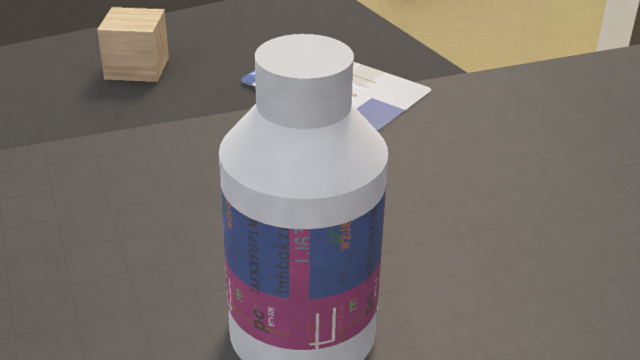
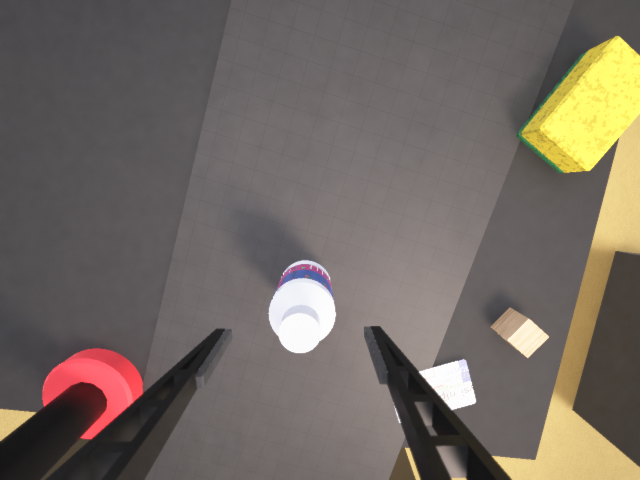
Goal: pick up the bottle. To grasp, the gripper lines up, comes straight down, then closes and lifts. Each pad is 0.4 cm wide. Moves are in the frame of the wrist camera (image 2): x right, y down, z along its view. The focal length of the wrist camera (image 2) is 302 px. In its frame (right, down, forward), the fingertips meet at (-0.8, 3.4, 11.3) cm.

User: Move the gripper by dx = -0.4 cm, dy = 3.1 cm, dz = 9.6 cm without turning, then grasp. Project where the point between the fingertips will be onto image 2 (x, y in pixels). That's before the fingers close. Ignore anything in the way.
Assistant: (302, 335)

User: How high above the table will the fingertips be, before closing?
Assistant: 9.8 cm

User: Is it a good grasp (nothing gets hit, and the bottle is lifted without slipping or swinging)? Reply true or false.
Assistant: true

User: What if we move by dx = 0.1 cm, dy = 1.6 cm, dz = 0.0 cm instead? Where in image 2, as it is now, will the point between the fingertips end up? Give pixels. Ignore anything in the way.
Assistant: (301, 376)

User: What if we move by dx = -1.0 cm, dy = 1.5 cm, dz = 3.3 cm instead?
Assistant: (281, 341)

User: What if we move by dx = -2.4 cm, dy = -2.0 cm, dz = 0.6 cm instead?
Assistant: (237, 277)

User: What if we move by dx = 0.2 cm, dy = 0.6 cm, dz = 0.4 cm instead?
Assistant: (305, 344)
